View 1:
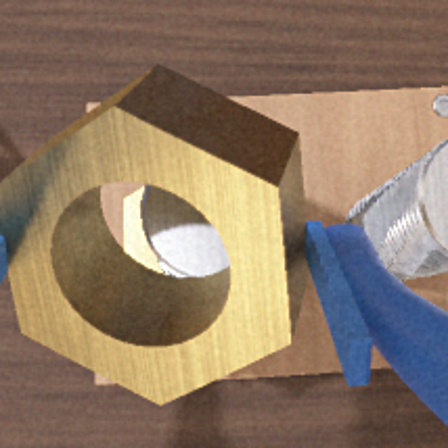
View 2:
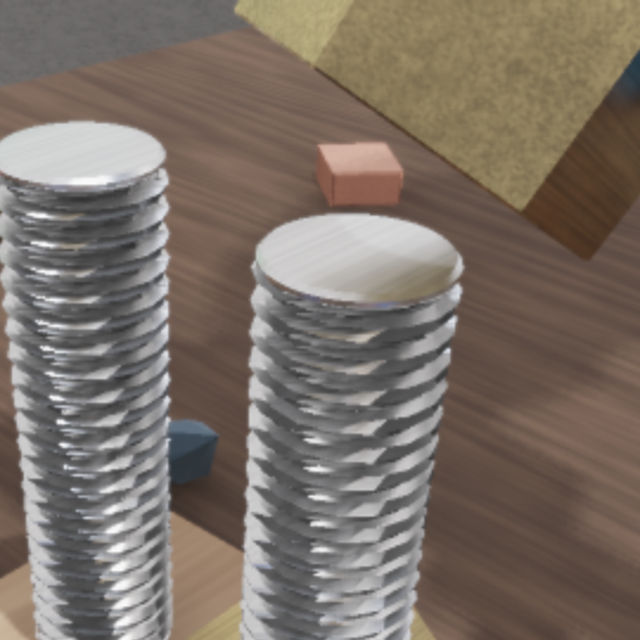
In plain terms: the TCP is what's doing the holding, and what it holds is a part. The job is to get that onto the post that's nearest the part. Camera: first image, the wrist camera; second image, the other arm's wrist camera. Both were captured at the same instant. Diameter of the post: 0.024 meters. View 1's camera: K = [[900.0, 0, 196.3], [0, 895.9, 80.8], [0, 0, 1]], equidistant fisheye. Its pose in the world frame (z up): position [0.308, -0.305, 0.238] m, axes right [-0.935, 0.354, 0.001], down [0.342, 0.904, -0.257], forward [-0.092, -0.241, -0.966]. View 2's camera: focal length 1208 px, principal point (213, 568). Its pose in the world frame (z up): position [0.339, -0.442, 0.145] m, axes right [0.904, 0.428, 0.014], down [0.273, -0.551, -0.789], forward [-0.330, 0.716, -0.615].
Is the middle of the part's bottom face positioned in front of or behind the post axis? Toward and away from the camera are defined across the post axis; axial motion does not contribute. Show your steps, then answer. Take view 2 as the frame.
Bottom at (412, 139), post at (359, 251)
Gap along the axis ≈ 13.5 mm
Pushed straight on, it lands at (398, 264)
Its miss has a component of 9.7 px toward the viewer
Scale that way ≈ 3.7 px/mm
Offset = 9.7 / 3.7 = 2.6 mm
Final answer: in front
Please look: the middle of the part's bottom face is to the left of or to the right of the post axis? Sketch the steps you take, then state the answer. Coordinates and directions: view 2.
Bottom at (412, 139), post at (359, 251)
Gap along the axis ≈ 13.5 mm
Pushed straight on, it lands at (398, 264)
Its miss has a component of 40.4 px to the right
Scale that way ≈ 9.13 px/mm
Offset = 40.4 / 9.13 = 4.4 mm
Final answer: right
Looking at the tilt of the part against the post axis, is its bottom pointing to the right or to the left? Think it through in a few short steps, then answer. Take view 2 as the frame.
Bottom at (412, 139)
10 mm back along its center line: (473, 49)
If it were straight, that would be at (424, 35)
The difference has a component of 51.0 px to the right
At about 10.3 px/mm, that's 51.0 / 10.3 = 5.0 mm
Its back end leans asin(5.0 / 10) = 30° that way, so its bottom points to the left
Final answer: left
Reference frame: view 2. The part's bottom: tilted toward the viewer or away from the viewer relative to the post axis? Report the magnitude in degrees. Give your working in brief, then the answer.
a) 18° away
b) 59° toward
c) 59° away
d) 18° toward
If it were straight, the part would be seen about 72° from end-on
It's seen about 90° from end-on
Its back end leans 90 - 72 = 18° away from the viewer, so its bottom points toward the viewer
Final answer: d
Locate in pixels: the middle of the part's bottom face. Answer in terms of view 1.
(178, 205)
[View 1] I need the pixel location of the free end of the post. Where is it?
(210, 211)
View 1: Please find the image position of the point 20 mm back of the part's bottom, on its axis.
(139, 266)
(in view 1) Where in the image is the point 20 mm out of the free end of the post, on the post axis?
(212, 196)
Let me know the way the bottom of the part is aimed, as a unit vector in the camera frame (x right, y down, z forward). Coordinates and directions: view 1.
[0.23, -0.28, 0.93]
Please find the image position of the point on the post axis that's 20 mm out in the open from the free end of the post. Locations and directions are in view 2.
(376, 63)
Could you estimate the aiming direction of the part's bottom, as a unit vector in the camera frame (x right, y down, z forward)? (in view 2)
[-0.54, 0.76, 0.36]
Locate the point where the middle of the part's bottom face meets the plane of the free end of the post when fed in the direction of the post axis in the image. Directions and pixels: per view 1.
(179, 215)
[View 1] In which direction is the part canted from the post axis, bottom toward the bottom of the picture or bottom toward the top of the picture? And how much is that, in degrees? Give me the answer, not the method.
up, 31°
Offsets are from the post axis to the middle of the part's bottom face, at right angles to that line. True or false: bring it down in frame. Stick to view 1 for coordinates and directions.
False
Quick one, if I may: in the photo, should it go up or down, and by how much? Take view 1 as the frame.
Up, 0.6 mm
